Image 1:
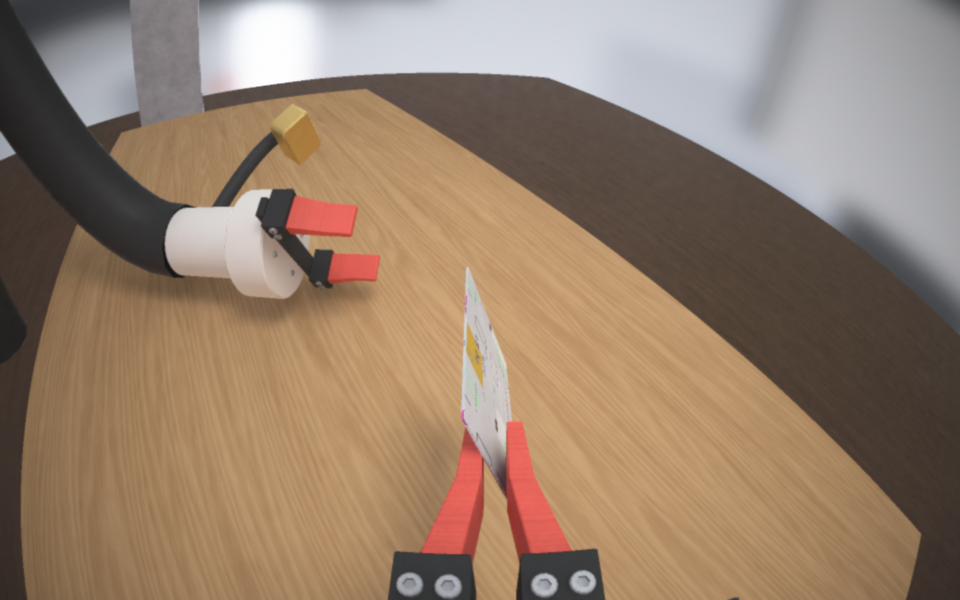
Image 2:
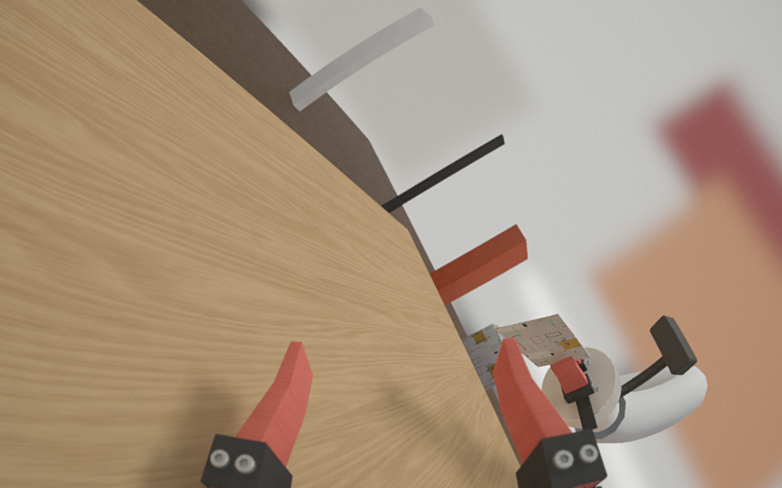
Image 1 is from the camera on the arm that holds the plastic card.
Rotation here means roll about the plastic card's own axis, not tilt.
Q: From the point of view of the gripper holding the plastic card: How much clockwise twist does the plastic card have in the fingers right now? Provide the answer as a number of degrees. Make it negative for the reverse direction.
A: -17

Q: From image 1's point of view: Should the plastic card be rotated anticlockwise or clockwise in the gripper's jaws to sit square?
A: clockwise

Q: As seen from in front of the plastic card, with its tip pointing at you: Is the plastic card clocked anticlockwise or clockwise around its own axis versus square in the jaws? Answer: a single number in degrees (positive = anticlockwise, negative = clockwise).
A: -17

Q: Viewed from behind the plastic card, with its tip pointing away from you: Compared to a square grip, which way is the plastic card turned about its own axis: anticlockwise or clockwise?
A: anticlockwise
